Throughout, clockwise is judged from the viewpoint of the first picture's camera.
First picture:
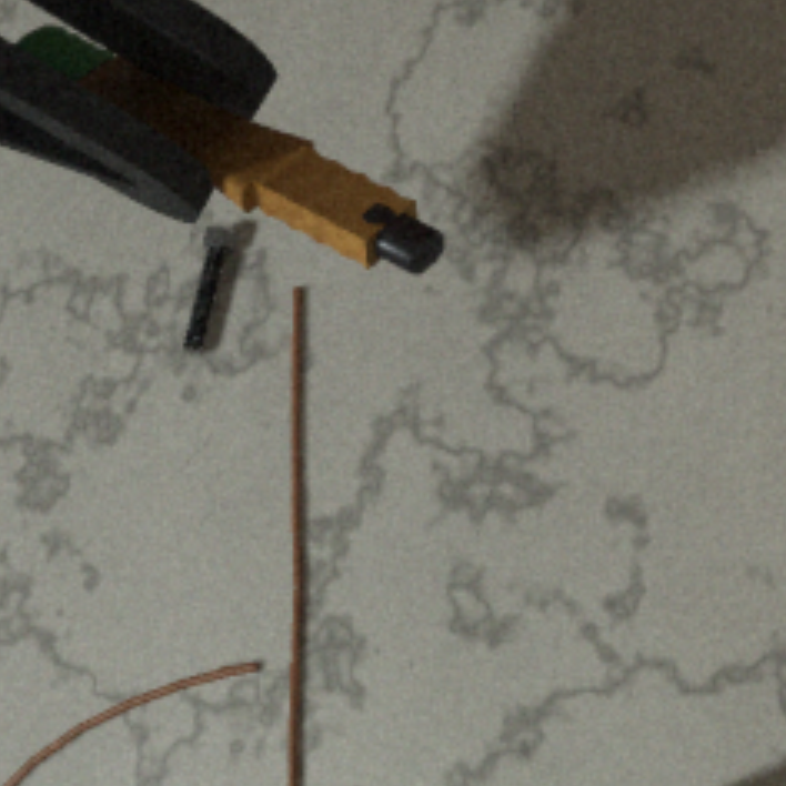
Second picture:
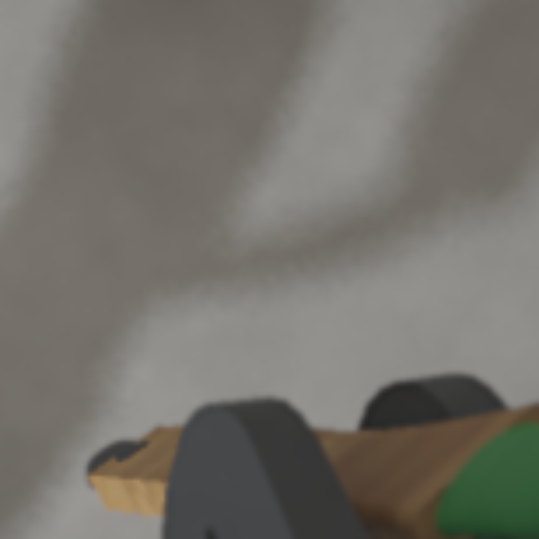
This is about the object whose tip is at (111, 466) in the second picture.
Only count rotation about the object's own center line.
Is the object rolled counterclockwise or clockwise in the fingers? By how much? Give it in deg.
Clockwise, 30 deg
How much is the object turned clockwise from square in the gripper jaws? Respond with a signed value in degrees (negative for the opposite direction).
30
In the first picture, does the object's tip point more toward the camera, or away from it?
Toward
